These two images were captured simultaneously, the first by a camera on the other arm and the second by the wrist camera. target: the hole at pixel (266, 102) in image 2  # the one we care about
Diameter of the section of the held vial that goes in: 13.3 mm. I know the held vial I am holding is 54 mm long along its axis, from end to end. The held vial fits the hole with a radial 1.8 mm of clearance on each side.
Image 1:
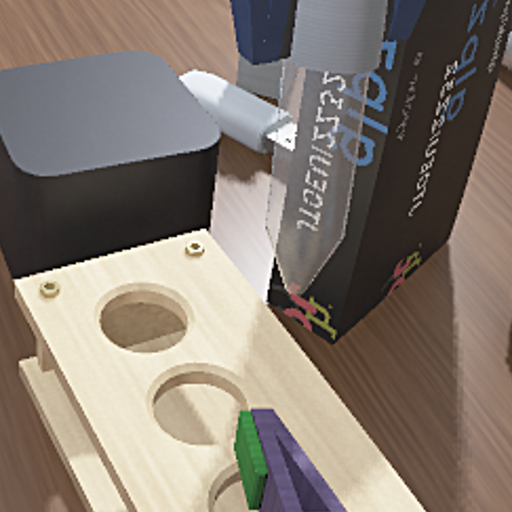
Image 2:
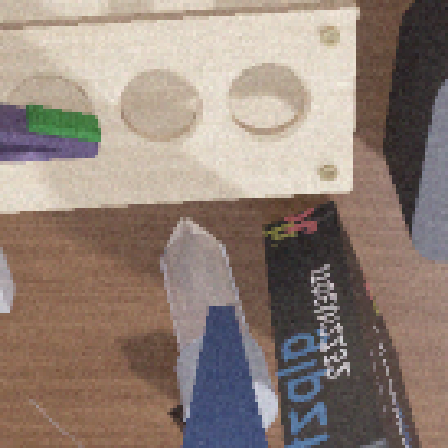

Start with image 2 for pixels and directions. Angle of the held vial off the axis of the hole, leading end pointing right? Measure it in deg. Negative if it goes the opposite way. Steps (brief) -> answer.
Leading end at x=184, y=224
20 mm back along its center line: x=200, y=285
If it were straight, that would be at x=183, y=281
The difference has a component of 15.7 px right
At about 5.12 px/mm, that's 15.7 / 5.12 = 3.1 mm
Its tail end leans asin(3.1 / 20) = 9° that way, so its leading end points left
So: -9
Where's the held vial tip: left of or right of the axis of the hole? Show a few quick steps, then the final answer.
Leading end at x=184, y=224, hole at x=266, y=102
Gap along the axis ≈ 16.4 mm
Pushed straight in, it lands at x=185, y=184
Its miss has a component of 84.8 px left
Scale that way ≈ 4.55 px/mm
Offset = 84.8 / 4.55 = 18.6 mm
So: left
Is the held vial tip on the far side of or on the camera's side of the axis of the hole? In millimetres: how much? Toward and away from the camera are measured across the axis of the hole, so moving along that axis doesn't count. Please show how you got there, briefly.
Image 2: leading end at x=184, y=224, hole at x=266, y=102
Image 1: leading end at x=295, y=289, hole at x=144, y=316
Let g be the gap along the axis, d the offset away from image 2's camera, and s the offset to the right in image 2
s ≈ -18.6 mm
In image 2 it looks 22.6 mm out along the axis: 0.44 g + 0.89 d + 0.09 s = 22.6
In image 1 it looks 6.4 mm out along the axis: 0.71 g + 0.33 d + 0.62 s = 6.4
Solving: g = 16.3 mm, d = 19.2 mm
So: far side, 19.2 mm
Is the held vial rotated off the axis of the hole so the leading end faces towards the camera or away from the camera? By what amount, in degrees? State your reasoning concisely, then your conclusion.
Leading end at x=184, y=224
20 mm back along its center line: x=200, y=285
If it were straight, that would be at x=183, y=281
The difference has a component of 5.8 px away from the camera
At about 4.14 px/mm, that's 5.8 / 4.14 = 1.4 mm
Its tail end leans asin(1.4 / 20) = 4° that way, so its leading end points towards the camera
So: towards, 4 degrees
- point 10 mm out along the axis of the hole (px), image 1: x=147, y=277
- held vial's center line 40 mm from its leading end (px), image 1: x=326, y=67
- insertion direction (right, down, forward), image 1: [0.02, 0.76, 0.65]
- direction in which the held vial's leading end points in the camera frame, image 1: [0.01, 0.86, 0.52]
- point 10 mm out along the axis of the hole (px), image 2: x=269, y=124
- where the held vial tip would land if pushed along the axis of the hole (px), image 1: x=280, y=354
